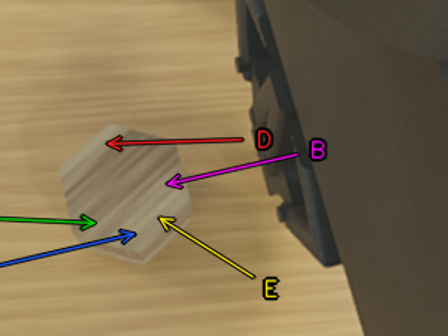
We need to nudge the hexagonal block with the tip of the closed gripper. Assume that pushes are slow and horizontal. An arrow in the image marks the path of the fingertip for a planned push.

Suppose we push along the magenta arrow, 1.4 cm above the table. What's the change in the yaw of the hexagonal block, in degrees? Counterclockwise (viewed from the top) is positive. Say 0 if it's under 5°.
0
